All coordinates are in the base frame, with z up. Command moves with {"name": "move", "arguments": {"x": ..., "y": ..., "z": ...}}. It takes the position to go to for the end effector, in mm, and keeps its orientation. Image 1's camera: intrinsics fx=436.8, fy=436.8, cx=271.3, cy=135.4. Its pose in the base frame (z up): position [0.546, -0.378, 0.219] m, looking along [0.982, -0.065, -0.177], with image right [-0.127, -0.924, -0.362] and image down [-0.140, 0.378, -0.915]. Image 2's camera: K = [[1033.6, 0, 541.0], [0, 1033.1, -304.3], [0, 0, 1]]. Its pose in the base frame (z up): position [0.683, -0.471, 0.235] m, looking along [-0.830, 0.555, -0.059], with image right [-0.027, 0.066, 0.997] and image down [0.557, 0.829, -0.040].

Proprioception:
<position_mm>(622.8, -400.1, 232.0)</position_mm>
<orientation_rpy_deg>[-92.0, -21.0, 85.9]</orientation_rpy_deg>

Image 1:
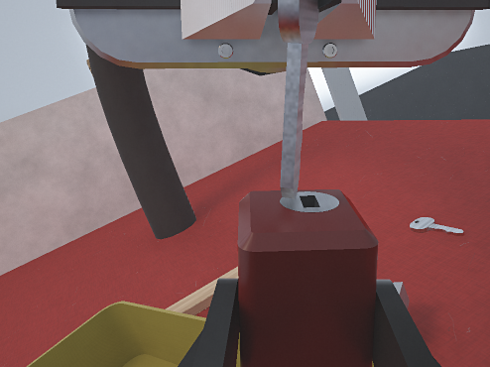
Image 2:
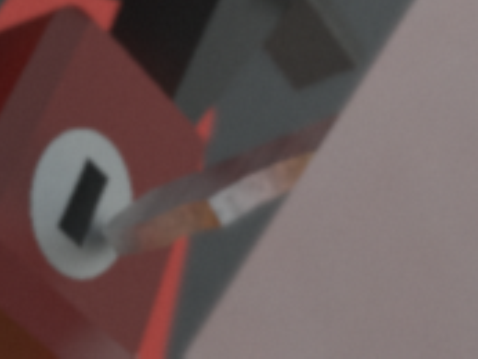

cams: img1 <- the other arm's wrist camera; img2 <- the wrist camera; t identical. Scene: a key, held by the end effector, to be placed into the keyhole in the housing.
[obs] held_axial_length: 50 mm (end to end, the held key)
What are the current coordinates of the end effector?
(622.8, -400.1, 232.0)
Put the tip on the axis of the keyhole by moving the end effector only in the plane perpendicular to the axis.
{"name": "move", "arguments": {"x": 621.5, "y": -403.8, "z": 230.5}}
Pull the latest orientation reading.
[-92.0, -21.0, 85.9]
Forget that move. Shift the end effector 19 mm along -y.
{"name": "move", "arguments": {"x": 622.8, "y": -419.1, "z": 232.0}}
